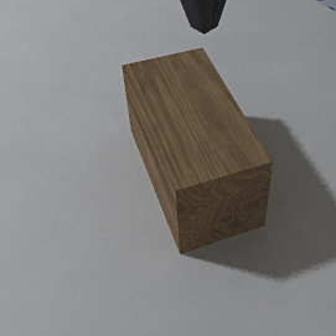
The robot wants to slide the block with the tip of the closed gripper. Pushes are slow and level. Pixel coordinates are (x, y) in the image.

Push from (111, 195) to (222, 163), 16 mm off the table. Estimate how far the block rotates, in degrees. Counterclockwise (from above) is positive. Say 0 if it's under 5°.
43
